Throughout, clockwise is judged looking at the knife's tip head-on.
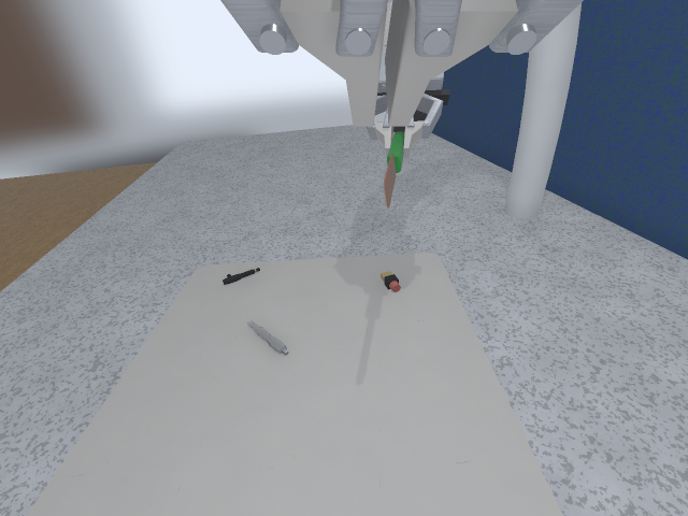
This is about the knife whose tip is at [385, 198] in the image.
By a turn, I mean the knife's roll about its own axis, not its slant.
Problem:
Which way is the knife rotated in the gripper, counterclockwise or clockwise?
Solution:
counterclockwise
